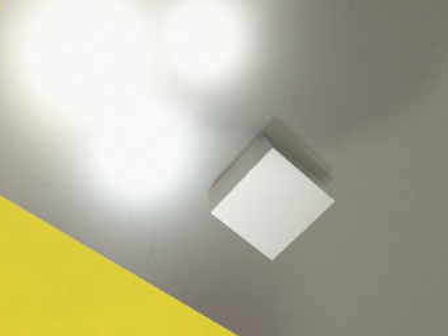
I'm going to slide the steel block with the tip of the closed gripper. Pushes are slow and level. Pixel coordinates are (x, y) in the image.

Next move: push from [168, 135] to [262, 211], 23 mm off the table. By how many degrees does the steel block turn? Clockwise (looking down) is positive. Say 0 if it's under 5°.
-33

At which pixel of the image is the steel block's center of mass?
[267, 196]

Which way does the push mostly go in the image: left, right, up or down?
right
